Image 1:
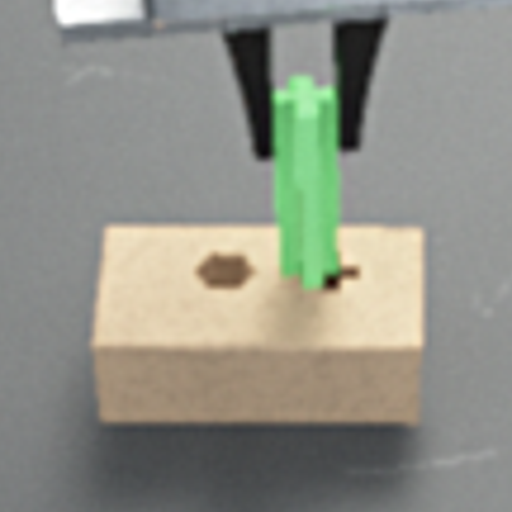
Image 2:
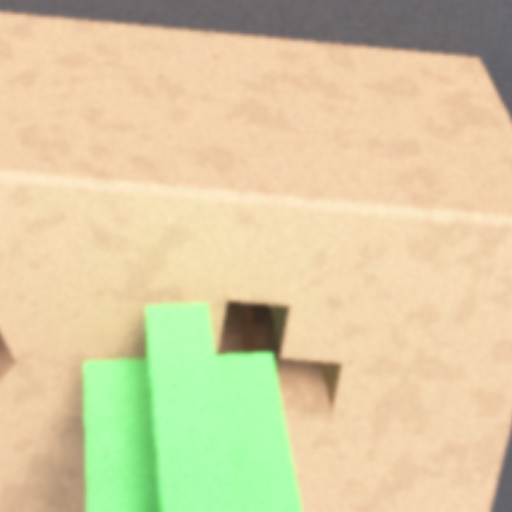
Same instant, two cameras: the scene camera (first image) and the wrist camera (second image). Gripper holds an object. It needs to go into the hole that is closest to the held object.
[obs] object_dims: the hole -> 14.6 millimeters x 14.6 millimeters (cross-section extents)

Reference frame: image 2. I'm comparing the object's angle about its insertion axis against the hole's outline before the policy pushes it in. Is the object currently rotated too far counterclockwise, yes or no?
Yes.
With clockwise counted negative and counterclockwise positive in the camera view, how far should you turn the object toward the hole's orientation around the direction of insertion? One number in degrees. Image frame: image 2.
-8.8°
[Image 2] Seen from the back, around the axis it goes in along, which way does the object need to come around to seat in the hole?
Clockwise
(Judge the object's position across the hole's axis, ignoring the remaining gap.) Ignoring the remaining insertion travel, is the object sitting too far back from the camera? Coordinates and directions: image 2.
No.
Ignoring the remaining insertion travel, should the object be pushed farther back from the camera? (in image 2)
Yes.
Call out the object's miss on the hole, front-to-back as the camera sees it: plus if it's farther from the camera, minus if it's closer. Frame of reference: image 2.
-1.5 mm
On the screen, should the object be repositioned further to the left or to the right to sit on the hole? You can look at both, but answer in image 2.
It should be repositioned further to the right.
